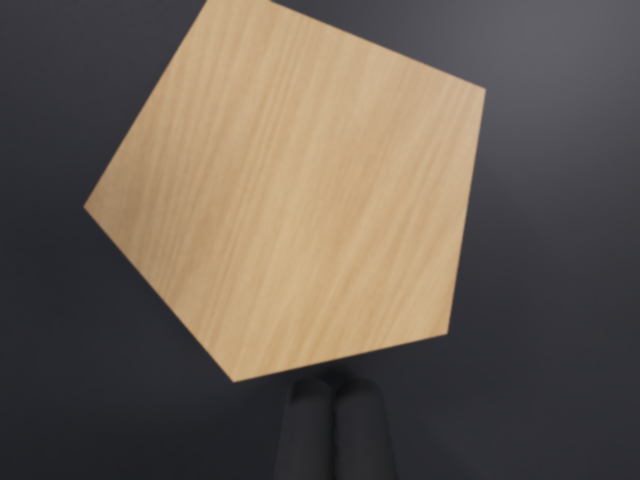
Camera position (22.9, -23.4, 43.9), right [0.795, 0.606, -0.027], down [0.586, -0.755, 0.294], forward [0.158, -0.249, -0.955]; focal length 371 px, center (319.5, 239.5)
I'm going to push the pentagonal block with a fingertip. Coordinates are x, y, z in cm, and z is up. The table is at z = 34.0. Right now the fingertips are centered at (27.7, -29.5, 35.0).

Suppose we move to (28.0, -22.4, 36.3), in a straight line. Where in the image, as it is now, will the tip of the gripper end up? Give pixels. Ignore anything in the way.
(551, 242)

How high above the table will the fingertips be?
2.3 cm

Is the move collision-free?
No.

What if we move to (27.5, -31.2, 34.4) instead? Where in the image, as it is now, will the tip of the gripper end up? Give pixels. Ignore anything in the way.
(294, 425)
